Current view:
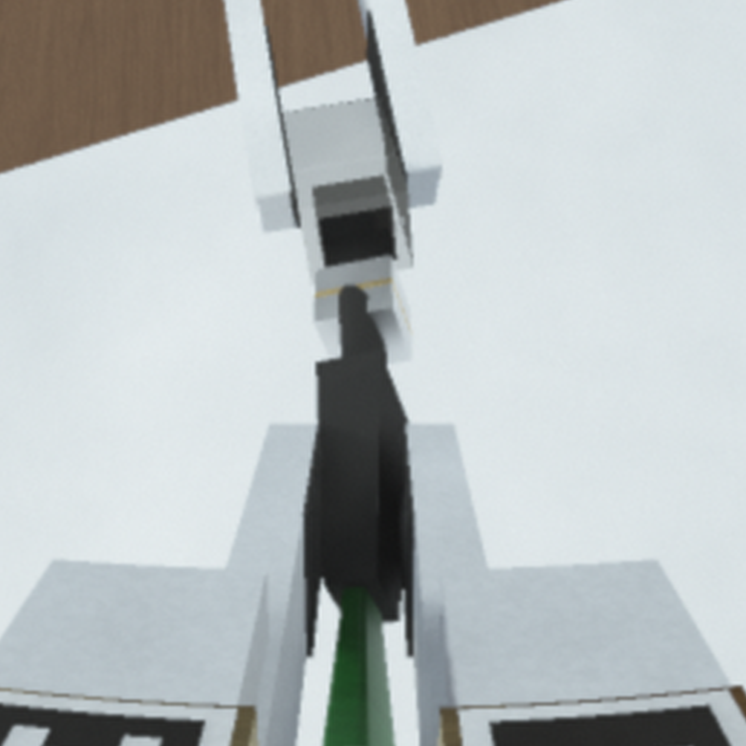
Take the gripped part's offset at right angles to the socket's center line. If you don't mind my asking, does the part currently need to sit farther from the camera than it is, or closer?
farther
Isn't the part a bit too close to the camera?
Yes
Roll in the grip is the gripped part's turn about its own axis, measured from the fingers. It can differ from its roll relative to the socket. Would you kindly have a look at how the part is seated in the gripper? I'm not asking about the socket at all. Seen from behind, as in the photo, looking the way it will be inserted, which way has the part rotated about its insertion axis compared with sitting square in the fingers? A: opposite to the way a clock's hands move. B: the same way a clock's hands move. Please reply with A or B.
A
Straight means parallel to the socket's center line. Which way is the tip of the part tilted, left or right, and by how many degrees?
Right, 9.2 degrees
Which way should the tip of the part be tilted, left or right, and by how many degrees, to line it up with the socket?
Left, 9.2 degrees
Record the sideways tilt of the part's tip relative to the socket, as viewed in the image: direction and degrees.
Right, 9.2°
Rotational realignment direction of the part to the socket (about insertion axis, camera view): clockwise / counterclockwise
clockwise
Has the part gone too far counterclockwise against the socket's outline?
Yes
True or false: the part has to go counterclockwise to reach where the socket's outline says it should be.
False.
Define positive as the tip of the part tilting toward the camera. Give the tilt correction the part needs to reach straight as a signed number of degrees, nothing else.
2.5
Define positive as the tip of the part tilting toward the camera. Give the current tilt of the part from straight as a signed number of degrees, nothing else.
-2.5
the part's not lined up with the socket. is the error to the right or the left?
to the left
